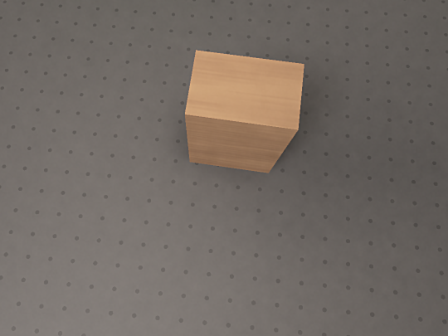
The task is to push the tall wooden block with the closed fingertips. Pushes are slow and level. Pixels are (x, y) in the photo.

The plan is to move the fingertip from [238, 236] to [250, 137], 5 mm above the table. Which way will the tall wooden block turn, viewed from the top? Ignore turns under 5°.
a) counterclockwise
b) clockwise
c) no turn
a
